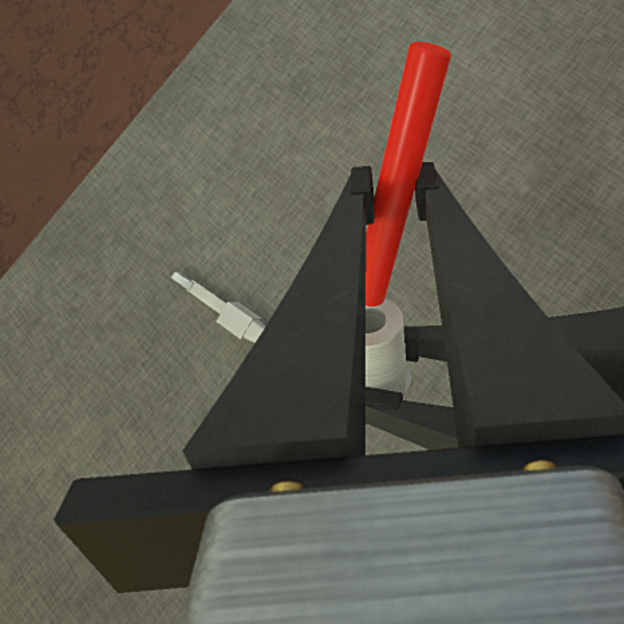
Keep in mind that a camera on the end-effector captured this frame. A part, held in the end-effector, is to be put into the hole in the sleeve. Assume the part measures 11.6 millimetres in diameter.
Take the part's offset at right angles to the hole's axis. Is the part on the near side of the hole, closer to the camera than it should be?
No
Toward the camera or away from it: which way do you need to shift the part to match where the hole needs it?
Toward
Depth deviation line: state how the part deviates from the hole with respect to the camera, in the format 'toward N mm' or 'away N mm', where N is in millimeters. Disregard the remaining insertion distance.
away 4.4 mm
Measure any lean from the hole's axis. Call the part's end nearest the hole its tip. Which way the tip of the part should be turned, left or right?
It should be turned to the right.
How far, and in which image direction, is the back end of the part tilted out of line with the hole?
16° to the right
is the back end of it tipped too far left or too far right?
right
